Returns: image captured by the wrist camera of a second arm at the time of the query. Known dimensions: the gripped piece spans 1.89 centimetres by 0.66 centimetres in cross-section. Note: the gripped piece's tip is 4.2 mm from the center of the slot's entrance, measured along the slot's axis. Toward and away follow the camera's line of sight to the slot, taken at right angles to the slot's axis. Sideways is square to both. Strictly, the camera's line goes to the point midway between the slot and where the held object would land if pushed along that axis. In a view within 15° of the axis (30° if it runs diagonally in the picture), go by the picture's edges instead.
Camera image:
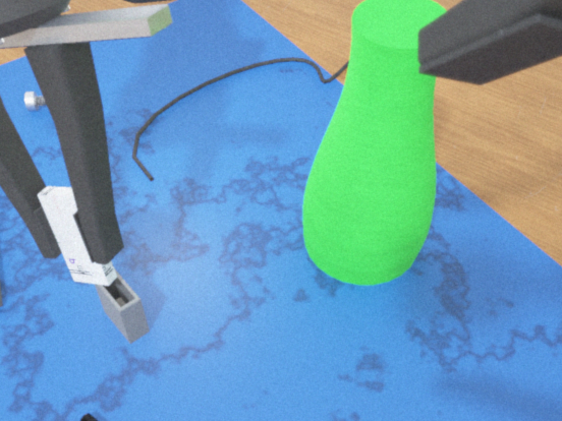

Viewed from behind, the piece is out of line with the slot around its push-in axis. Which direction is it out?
Counterclockwise
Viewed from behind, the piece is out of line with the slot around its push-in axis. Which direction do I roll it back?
Clockwise
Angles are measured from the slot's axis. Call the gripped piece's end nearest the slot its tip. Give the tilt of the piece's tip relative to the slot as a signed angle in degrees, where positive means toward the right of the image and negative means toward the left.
+2°
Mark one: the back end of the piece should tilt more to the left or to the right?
right
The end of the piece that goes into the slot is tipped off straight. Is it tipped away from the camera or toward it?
toward
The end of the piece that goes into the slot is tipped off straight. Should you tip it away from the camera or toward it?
away
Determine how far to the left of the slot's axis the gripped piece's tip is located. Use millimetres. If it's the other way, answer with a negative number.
+6.9
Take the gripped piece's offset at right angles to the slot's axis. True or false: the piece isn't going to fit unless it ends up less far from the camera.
True
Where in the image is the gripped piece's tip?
(95, 279)
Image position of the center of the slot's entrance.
(116, 288)
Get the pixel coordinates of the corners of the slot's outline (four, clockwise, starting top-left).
(97, 278), (111, 270), (135, 298), (120, 307)
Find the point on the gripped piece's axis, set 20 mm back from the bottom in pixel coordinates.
(80, 240)
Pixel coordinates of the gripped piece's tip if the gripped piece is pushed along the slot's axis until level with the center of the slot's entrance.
(97, 285)
